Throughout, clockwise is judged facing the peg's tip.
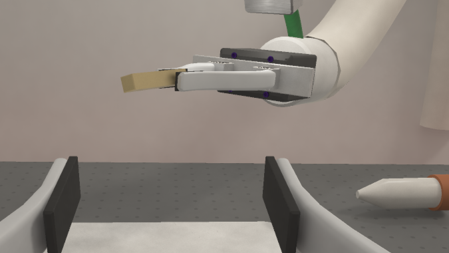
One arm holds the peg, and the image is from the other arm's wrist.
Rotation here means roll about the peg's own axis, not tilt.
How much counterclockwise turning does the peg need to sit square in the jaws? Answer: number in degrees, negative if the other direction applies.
-19
